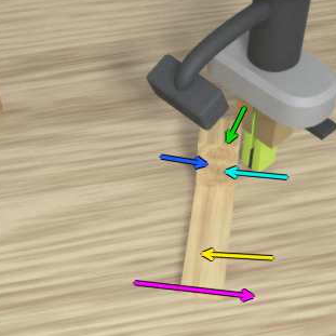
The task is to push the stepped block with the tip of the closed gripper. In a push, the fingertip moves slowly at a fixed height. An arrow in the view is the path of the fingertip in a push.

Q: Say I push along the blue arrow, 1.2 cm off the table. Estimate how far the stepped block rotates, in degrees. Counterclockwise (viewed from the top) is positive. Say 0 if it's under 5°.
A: -24
